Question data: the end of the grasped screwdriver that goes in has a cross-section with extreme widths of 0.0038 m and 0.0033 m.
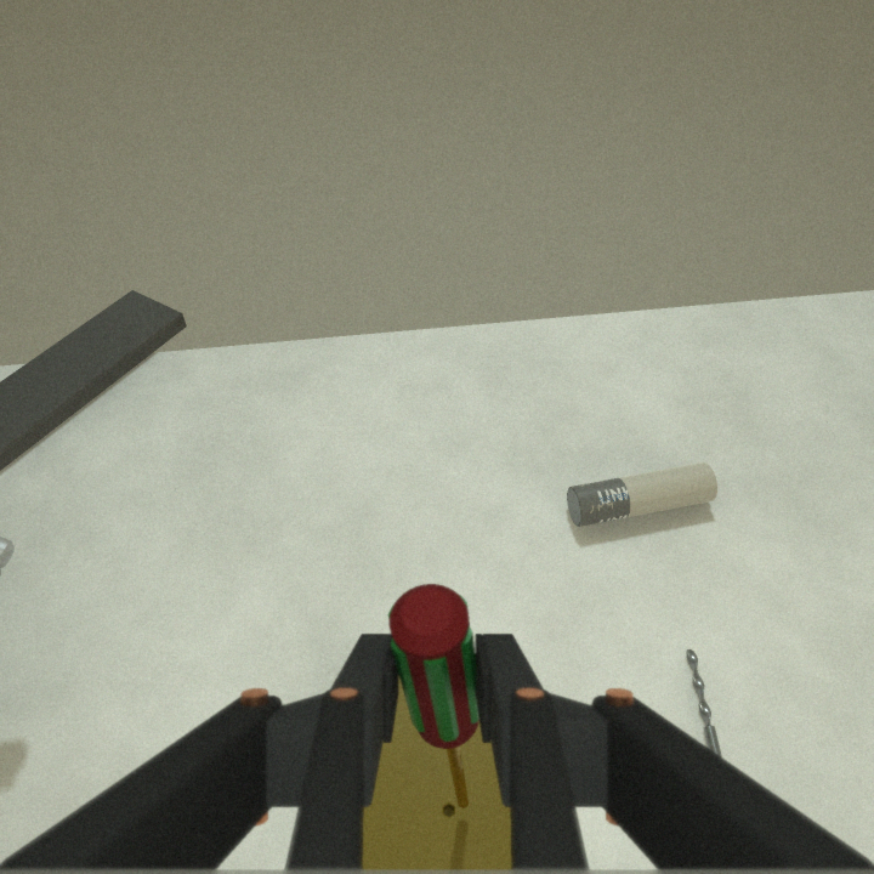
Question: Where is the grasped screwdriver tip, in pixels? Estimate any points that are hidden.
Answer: (463, 802)

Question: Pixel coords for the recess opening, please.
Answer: (448, 810)

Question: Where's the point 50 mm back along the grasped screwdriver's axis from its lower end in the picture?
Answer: (452, 744)

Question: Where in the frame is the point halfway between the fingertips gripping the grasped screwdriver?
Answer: (437, 663)

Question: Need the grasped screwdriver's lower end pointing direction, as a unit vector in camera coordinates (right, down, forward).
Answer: [0.09, 0.68, 0.72]

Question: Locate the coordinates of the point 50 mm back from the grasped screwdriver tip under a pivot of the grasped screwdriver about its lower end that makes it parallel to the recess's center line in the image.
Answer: (468, 750)

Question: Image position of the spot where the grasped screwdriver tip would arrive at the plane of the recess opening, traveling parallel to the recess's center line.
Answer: (462, 809)

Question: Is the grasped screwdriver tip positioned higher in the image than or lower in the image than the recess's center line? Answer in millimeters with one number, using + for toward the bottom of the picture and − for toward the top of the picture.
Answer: -0.3

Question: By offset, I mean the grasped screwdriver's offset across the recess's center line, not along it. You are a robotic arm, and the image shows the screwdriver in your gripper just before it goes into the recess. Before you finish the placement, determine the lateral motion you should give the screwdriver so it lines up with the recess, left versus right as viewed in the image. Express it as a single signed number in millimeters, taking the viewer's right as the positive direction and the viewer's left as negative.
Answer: -4.7 mm

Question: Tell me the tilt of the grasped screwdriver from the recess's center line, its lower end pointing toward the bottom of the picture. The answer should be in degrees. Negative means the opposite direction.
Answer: 2.1

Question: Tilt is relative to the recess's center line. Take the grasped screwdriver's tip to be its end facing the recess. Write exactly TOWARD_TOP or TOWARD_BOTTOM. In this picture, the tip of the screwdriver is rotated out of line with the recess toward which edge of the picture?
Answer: TOWARD_BOTTOM

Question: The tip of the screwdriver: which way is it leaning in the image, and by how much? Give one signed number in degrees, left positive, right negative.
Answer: -5.1°
